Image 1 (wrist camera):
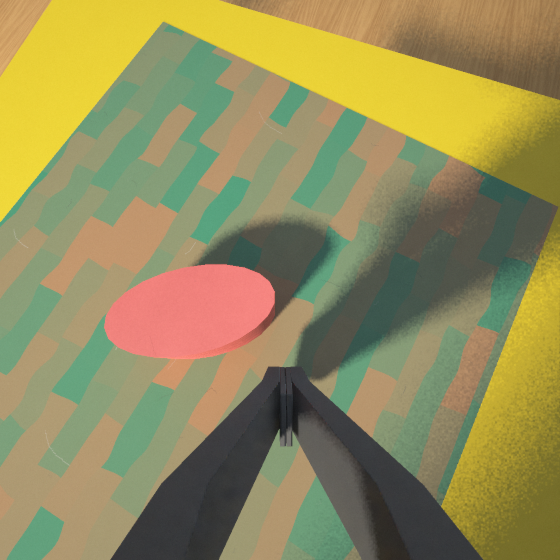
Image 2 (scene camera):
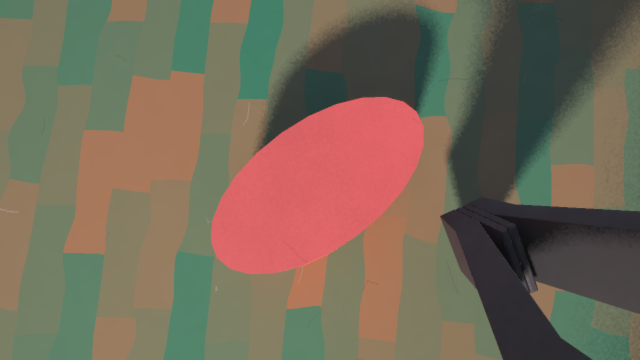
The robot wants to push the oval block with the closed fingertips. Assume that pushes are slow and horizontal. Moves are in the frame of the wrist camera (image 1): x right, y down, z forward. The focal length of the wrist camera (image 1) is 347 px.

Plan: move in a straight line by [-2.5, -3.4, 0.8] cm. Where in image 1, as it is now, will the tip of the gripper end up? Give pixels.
[231, 311]

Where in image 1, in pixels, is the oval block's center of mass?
[200, 315]

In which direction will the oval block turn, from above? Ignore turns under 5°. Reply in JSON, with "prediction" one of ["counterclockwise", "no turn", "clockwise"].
{"prediction": "counterclockwise"}

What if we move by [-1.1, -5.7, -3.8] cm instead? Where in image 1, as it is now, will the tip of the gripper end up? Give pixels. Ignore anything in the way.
[253, 257]

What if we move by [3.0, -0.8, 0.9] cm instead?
[347, 365]
